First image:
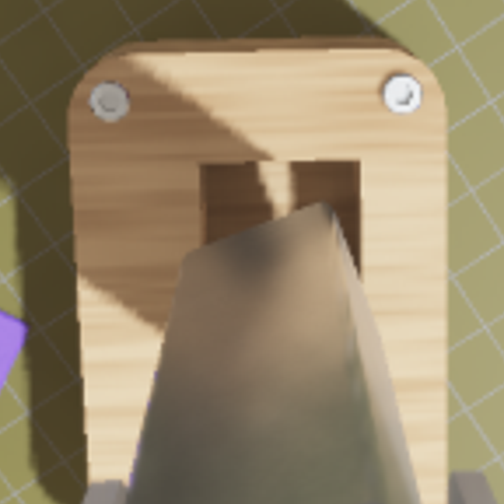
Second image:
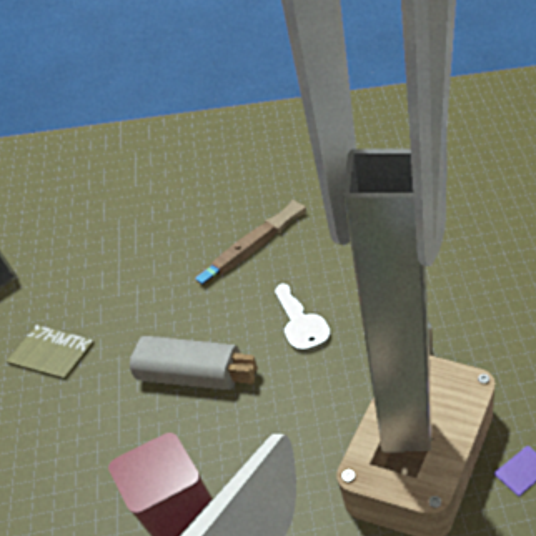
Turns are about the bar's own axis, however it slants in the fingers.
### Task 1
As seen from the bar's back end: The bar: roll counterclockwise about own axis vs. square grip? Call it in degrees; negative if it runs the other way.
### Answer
19
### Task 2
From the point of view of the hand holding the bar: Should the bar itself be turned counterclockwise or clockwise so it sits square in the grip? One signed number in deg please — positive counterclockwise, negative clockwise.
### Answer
-19
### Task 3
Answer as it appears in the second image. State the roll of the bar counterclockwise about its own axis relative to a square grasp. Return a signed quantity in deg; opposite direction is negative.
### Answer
19
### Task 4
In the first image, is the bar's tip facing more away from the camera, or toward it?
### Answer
away
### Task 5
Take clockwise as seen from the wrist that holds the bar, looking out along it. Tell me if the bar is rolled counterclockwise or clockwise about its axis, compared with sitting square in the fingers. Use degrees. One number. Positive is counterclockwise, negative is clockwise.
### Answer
19
